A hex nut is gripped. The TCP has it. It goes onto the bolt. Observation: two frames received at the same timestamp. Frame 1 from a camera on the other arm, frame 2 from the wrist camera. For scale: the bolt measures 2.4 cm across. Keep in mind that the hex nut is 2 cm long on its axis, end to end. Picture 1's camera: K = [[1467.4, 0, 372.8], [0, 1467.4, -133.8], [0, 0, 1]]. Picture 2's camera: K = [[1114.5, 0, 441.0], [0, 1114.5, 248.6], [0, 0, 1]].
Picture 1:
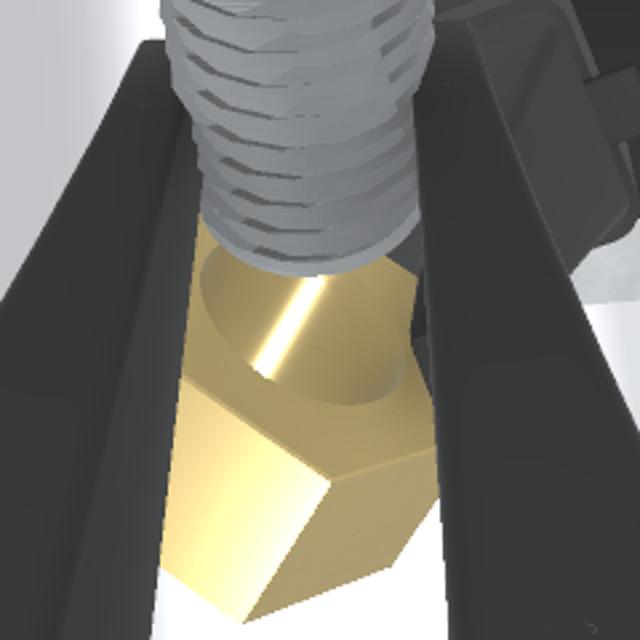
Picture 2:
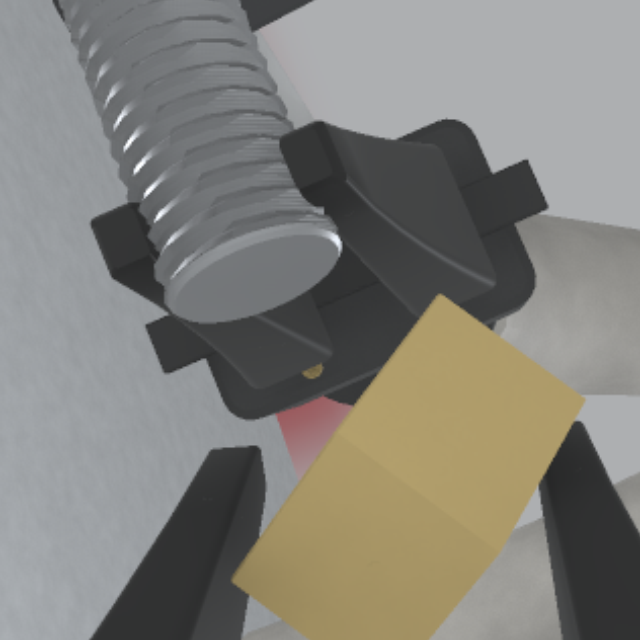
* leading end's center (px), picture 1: (304, 315)
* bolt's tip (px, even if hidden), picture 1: (314, 180)
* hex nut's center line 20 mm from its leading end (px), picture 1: (226, 446)
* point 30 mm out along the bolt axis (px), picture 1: (329, 352)
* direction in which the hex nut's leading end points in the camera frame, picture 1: [0.45, -0.83, -0.32]
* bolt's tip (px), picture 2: (258, 280)
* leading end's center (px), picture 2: (339, 433)
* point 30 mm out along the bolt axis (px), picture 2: (344, 500)
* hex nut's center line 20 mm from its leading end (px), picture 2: (474, 533)
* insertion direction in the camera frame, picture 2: [-0.39, -0.85, 0.35]
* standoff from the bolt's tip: 22 mm
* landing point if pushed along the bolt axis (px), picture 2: (275, 273)
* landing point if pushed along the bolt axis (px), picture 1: (290, 182)
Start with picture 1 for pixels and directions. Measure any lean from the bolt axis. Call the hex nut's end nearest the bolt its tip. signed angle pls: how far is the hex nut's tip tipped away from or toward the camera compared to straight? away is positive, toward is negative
+15°
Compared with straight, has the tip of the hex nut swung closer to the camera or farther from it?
farther
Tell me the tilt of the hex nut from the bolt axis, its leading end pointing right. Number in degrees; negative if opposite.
30
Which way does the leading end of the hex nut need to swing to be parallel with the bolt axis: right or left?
left
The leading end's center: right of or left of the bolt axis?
left
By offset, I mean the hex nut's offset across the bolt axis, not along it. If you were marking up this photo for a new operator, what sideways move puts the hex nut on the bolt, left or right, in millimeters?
Right, 2 mm
